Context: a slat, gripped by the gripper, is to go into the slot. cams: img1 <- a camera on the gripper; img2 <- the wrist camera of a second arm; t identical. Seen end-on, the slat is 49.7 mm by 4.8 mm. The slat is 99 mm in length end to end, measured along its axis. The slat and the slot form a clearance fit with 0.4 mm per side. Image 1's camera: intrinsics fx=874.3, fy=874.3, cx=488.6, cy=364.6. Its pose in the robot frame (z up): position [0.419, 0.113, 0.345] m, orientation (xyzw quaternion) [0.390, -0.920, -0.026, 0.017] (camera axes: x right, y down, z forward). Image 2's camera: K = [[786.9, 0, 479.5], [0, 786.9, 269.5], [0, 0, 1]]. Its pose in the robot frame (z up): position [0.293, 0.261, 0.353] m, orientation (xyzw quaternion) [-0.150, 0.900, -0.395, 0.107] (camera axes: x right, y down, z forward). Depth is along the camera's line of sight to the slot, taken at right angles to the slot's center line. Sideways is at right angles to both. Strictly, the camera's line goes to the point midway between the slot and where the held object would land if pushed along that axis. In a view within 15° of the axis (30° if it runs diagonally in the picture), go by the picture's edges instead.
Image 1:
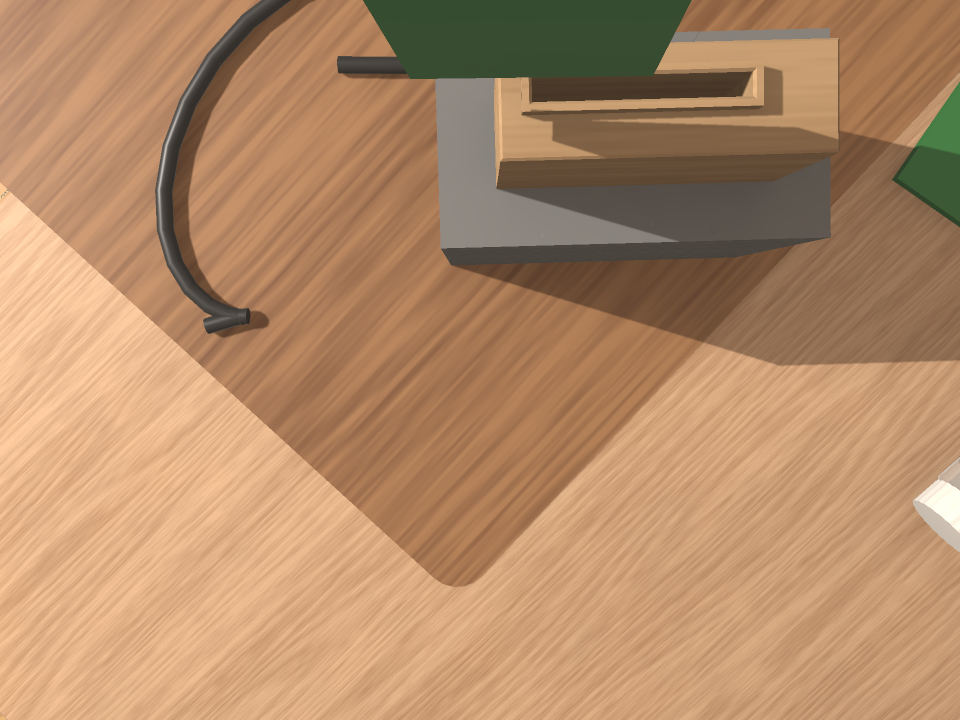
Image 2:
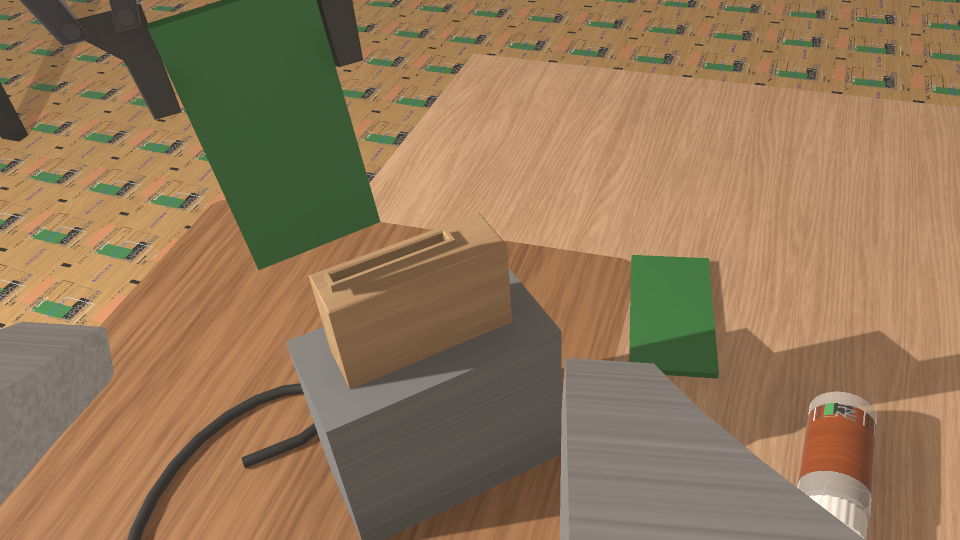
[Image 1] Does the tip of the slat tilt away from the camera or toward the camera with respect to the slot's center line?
away

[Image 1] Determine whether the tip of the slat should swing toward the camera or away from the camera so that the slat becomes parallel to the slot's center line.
toward

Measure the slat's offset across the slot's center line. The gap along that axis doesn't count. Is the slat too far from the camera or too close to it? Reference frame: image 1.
Too close to the camera, by 12.1 mm.

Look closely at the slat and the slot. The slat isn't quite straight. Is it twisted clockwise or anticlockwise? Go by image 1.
clockwise

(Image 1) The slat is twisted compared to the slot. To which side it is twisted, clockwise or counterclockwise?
Clockwise

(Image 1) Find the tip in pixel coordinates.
[530, 65]

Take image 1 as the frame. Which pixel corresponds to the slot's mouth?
[643, 86]

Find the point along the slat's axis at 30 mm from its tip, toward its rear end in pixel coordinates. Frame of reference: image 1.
[528, 19]

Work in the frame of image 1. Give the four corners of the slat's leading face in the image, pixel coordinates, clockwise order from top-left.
[410, 55], [653, 52], [652, 76], [410, 79]

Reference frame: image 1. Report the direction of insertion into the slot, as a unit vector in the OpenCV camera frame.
[-0.01, -0.06, 1.00]

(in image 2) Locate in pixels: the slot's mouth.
[389, 255]

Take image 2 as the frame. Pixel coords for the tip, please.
[319, 242]

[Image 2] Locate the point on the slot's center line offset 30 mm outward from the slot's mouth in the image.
[378, 196]

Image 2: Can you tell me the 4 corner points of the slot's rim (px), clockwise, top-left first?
[329, 273], [442, 231], [447, 238], [334, 280]

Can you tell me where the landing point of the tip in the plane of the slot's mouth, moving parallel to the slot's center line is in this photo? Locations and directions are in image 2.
[328, 278]

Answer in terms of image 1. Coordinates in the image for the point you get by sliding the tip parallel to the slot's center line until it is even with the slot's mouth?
[525, 88]
